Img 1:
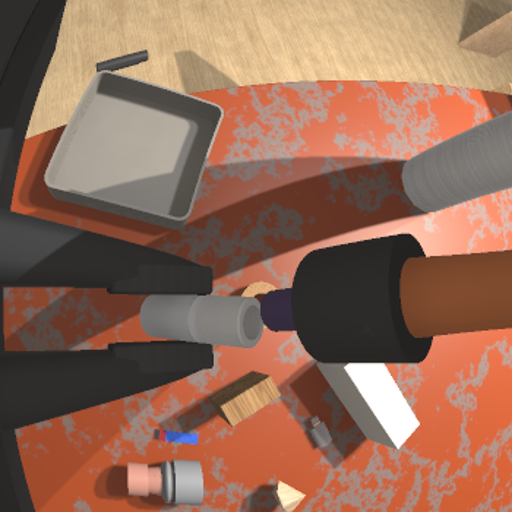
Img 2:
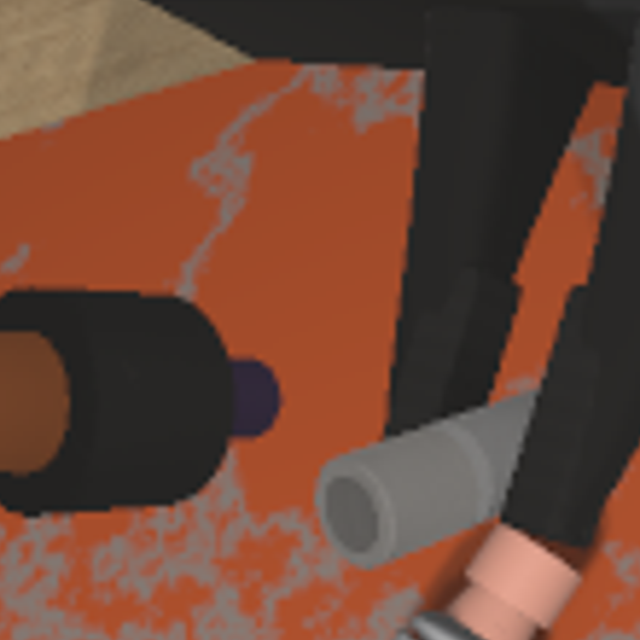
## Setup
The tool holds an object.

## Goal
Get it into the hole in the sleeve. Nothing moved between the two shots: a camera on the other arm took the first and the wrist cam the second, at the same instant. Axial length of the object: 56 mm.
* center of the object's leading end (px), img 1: (273, 311)
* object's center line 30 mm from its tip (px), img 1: (481, 291)
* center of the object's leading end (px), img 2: (253, 398)
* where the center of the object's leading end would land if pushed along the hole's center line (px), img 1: (208, 307)
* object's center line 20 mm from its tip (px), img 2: (49, 401)
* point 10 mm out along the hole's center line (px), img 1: (297, 325)
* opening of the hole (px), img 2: (351, 514)
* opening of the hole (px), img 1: (252, 322)
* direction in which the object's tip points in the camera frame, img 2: [0.64, 0.01, 0.77]
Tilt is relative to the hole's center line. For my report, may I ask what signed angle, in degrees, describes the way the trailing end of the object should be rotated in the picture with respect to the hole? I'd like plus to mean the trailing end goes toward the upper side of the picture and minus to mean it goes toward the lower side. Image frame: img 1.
-6°
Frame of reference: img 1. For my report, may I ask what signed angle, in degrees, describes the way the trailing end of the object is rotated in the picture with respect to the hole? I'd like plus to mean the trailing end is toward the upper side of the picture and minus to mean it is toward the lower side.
+6°
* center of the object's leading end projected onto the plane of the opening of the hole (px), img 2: (371, 363)
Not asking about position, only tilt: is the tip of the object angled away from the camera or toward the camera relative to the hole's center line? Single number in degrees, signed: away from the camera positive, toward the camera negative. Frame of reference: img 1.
+15
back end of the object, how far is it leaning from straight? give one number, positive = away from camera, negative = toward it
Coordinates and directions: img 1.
-15°
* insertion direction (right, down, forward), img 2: [0.74, -0.21, 0.64]
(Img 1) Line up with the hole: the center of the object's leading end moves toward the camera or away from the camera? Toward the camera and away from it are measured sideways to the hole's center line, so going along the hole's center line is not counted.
away
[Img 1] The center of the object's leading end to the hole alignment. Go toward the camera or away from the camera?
away
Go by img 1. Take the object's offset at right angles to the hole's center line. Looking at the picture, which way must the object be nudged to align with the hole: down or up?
Down
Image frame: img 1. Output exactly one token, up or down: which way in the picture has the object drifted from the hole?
up
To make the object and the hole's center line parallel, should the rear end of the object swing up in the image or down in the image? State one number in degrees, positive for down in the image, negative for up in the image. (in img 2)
+10
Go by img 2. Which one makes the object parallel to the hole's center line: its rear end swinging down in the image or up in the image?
down
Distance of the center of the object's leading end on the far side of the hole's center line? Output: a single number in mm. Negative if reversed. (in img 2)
-9.0
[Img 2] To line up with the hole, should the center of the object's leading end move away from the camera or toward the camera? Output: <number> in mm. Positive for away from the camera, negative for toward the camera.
+9.0
